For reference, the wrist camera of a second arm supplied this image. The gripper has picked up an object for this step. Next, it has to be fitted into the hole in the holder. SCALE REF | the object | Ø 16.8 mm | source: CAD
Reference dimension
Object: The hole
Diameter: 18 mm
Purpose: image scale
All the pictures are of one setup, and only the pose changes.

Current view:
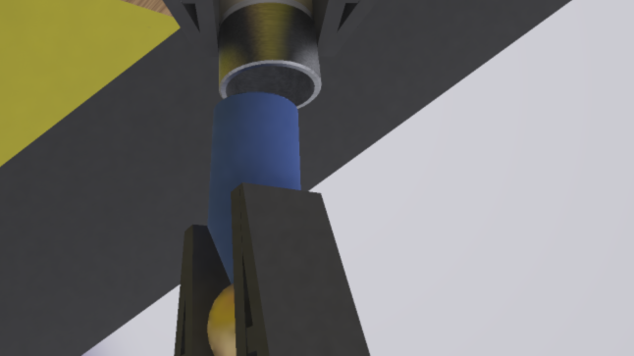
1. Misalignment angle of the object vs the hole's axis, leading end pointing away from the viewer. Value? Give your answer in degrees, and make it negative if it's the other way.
-1

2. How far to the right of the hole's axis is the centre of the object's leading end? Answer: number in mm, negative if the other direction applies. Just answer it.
-3.1

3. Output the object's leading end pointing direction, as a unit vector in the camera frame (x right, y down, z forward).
[0.01, -0.86, 0.51]

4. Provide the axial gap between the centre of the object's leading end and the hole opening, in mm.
4.2 mm

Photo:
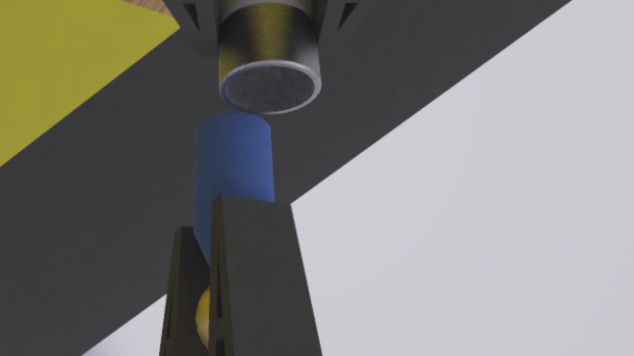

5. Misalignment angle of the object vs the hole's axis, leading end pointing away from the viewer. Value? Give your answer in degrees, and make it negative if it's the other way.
0

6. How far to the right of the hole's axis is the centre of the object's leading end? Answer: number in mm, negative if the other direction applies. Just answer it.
-8.1

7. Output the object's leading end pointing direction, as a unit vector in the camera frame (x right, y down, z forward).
[-0.03, -0.85, 0.52]

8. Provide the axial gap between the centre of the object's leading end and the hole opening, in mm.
0.1 mm

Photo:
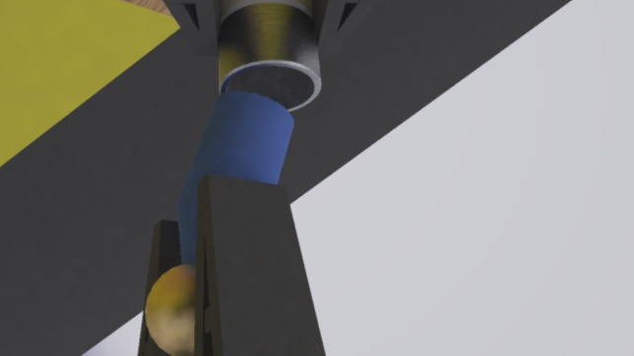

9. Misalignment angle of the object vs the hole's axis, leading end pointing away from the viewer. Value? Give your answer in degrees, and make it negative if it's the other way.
-1

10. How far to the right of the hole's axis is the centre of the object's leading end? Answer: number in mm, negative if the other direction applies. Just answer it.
-3.3

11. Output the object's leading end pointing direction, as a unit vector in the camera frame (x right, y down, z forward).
[0.28, -0.83, 0.48]

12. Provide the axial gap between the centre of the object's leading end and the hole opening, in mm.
2.6 mm

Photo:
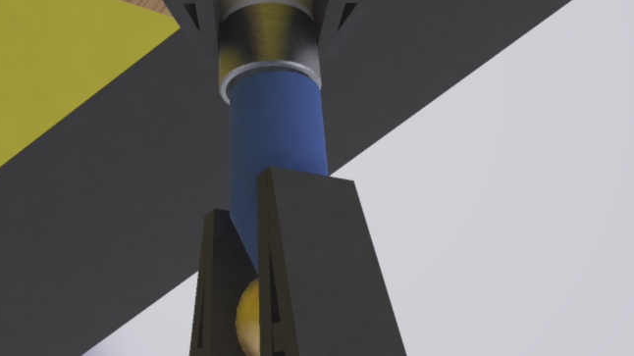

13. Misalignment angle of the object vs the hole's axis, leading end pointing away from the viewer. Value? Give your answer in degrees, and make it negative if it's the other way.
0

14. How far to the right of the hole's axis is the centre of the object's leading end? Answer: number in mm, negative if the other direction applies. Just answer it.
0.9

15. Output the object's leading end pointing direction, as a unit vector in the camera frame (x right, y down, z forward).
[-0.02, -0.86, 0.52]

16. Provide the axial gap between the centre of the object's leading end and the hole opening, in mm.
4.7 mm
